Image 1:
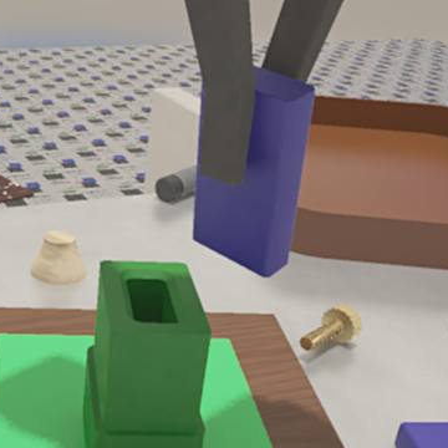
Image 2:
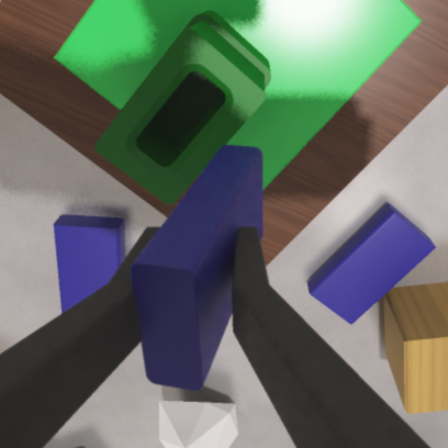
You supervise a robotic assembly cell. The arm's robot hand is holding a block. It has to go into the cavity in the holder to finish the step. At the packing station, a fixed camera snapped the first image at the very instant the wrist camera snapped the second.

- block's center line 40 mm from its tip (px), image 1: (253, 111)
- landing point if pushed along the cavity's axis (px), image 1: (231, 296)
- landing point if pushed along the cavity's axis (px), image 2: (244, 174)
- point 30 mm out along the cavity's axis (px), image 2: (156, 159)
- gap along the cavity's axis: 13.6 mm

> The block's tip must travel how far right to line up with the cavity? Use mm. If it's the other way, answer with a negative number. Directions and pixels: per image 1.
-21.0

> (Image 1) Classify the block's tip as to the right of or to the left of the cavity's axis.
right

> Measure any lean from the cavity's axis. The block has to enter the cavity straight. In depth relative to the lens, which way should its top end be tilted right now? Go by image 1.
Away from the lens

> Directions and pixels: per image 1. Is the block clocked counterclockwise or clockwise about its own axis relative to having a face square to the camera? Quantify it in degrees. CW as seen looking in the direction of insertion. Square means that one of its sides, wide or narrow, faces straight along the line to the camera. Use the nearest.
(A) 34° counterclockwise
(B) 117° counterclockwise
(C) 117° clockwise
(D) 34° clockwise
D

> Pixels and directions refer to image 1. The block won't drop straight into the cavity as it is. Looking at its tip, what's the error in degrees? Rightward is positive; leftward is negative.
+3°

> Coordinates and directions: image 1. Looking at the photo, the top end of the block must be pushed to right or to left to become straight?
right
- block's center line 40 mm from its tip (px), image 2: (185, 298)

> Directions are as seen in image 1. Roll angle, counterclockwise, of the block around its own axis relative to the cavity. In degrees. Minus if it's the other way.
+41

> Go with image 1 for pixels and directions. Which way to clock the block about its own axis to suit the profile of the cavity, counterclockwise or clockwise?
clockwise
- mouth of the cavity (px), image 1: (151, 294)
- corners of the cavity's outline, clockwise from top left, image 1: (125, 271), (165, 272), (180, 319), (135, 318)

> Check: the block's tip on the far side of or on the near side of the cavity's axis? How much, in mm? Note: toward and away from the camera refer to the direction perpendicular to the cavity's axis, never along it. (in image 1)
far side, 5.1 mm

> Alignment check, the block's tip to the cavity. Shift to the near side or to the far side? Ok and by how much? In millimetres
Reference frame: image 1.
near side, 5.1 mm
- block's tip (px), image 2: (242, 194)
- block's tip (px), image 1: (238, 250)
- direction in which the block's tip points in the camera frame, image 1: [0.05, 0.78, 0.63]
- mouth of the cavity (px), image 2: (178, 122)

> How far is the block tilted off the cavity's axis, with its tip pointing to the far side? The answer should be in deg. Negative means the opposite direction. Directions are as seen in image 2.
-9

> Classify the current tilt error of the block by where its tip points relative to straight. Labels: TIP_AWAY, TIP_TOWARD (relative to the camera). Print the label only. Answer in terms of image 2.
TIP_TOWARD
